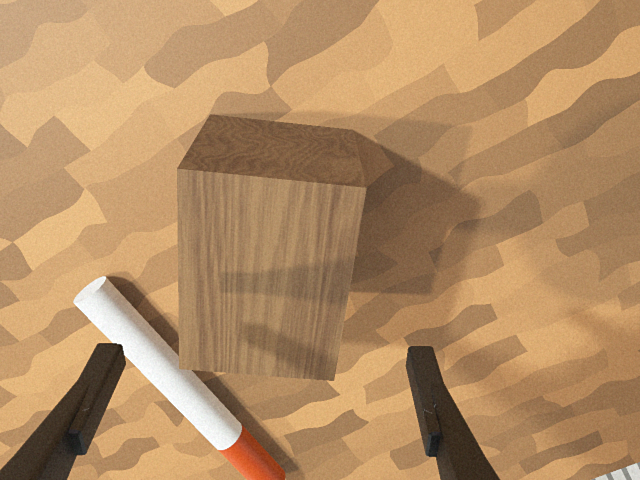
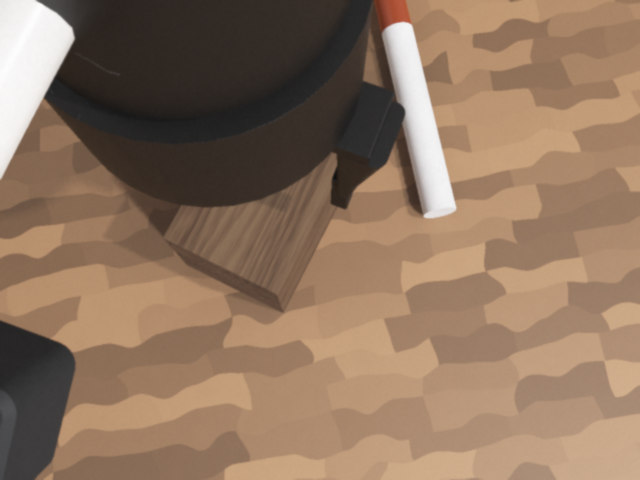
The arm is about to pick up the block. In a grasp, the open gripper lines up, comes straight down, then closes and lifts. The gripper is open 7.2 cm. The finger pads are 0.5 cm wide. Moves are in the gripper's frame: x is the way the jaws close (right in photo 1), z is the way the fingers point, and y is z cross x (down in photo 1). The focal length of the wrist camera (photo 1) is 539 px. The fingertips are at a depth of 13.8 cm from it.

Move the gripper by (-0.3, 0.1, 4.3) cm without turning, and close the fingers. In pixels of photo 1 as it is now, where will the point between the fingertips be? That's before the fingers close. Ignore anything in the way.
(267, 270)

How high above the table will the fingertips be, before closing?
4.6 cm

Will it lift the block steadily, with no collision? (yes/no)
yes

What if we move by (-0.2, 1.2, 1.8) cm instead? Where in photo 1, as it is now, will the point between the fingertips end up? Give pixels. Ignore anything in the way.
(266, 346)

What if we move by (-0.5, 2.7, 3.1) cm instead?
(259, 355)
